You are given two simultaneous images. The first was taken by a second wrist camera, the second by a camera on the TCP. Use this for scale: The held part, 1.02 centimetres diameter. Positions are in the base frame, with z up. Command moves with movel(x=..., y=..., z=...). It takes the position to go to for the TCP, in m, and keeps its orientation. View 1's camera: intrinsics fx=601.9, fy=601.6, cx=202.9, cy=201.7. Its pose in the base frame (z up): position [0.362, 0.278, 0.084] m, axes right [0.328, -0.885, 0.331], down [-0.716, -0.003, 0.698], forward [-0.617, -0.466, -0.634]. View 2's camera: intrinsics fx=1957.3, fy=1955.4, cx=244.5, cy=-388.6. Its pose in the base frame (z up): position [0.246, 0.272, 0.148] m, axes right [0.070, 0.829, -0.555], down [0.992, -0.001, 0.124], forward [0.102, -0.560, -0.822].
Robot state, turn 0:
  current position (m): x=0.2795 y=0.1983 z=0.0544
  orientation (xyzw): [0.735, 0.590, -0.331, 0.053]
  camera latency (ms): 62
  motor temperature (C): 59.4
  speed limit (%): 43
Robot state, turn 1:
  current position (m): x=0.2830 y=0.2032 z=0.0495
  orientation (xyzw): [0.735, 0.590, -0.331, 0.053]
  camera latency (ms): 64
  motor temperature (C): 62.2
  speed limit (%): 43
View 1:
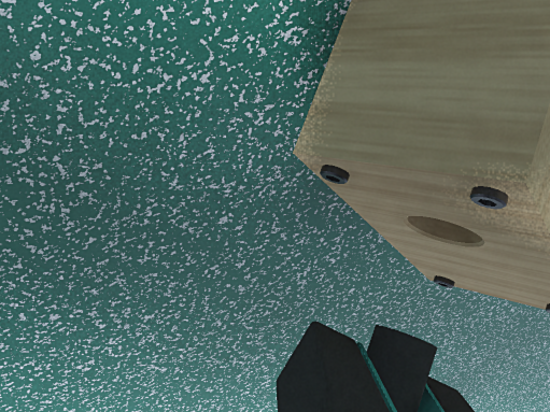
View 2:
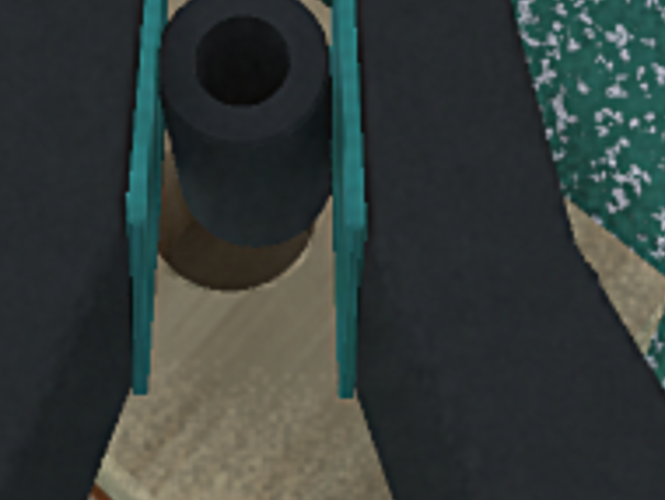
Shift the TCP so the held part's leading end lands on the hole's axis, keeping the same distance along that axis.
movel(x=0.2792, y=0.1991, z=0.0482)
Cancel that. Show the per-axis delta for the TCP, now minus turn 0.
x=0.0035 y=0.0049 z=-0.0049
